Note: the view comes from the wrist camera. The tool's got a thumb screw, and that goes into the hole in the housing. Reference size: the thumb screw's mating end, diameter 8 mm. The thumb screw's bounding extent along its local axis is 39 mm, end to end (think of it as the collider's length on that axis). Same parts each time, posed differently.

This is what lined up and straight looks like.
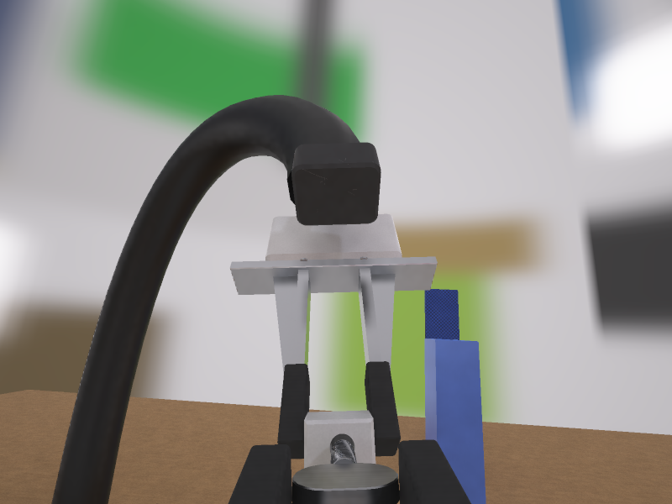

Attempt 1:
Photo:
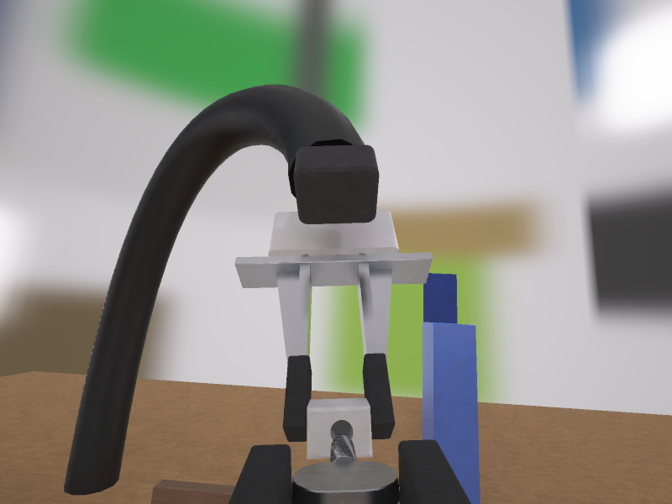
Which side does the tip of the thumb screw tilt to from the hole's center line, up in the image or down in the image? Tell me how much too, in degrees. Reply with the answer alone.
0 deg

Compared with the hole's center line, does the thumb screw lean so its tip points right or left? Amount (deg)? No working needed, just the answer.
0 deg

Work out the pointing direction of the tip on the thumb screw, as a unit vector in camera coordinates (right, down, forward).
[-0.01, 0.25, 0.97]

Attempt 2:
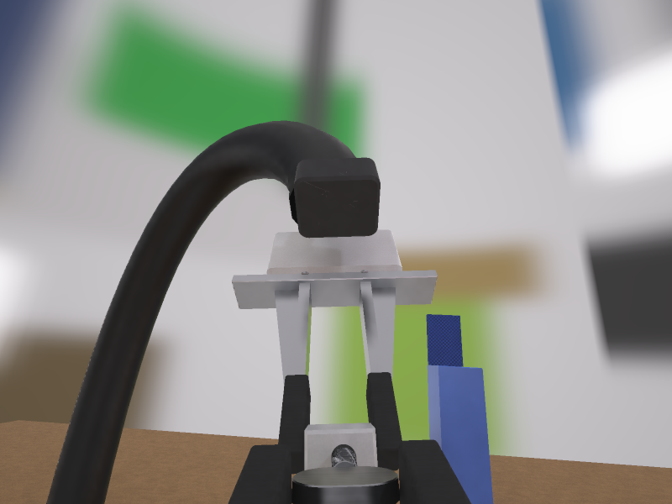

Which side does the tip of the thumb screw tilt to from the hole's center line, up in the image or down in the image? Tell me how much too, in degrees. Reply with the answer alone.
0 deg

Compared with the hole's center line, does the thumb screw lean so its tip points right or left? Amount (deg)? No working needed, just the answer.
right, 1 deg

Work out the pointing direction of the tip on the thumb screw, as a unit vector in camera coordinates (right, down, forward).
[0.01, 0.36, 0.93]

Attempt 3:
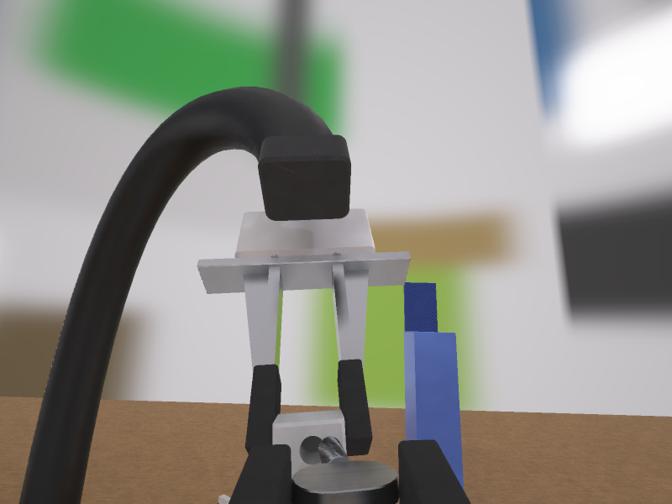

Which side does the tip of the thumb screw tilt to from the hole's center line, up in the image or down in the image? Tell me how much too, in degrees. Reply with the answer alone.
up, 1 deg

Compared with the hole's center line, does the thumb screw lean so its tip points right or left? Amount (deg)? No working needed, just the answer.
left, 6 deg

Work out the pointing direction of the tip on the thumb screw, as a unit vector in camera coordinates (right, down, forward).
[-0.15, 0.25, 0.96]

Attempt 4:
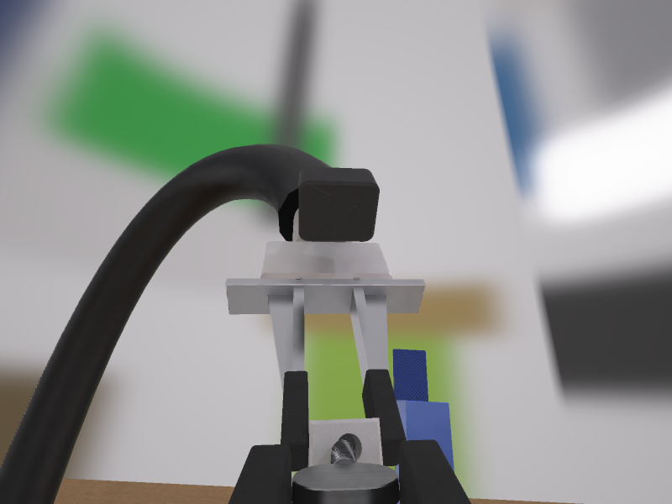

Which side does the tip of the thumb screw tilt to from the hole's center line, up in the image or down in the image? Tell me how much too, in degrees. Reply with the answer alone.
up, 10 deg

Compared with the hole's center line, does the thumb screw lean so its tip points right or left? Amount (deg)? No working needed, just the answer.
right, 6 deg

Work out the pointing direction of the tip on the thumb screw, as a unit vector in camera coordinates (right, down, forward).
[0.00, 0.29, 0.96]

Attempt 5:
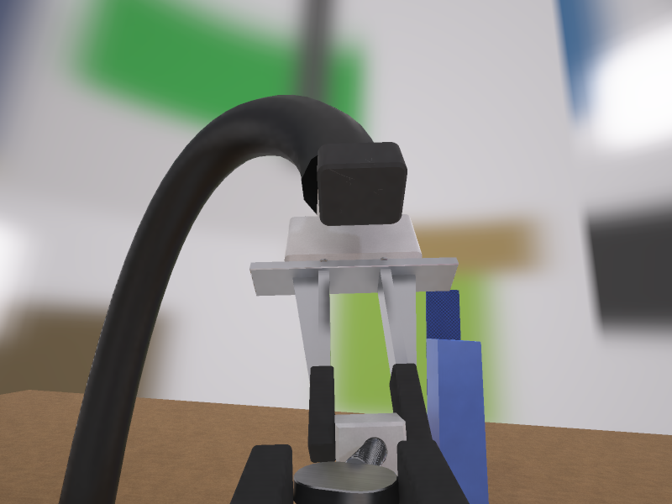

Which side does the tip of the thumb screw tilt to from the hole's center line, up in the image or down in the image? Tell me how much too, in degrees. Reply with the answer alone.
up, 2 deg

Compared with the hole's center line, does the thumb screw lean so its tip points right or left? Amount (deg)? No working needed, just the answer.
right, 21 deg

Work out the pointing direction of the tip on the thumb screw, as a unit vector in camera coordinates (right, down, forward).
[0.36, 0.25, 0.90]

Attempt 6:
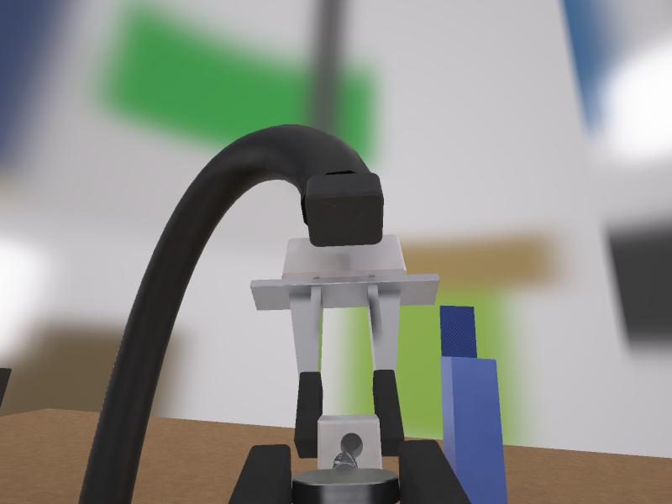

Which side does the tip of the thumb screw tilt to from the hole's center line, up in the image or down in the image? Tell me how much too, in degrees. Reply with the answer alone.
down, 4 deg

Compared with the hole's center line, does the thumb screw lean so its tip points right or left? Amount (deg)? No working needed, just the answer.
left, 1 deg

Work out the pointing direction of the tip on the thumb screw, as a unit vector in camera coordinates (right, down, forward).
[0.02, 0.40, 0.91]

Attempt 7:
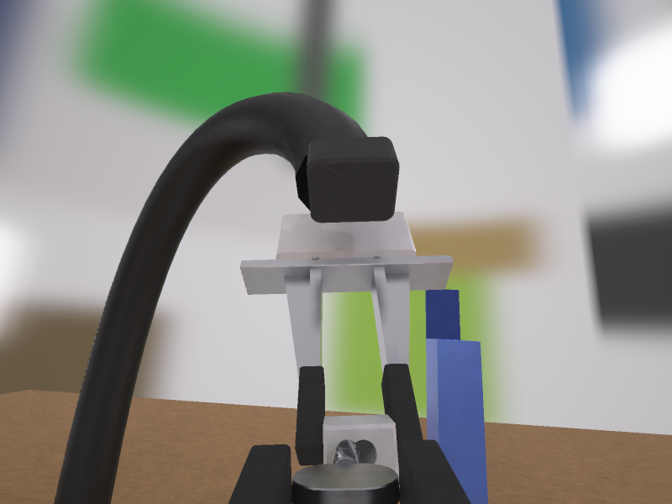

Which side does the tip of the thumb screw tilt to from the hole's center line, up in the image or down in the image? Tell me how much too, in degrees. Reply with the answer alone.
0 deg

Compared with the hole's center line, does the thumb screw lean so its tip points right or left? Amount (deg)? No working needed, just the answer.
right, 3 deg

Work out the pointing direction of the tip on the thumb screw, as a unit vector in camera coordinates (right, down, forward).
[0.05, 0.29, 0.96]
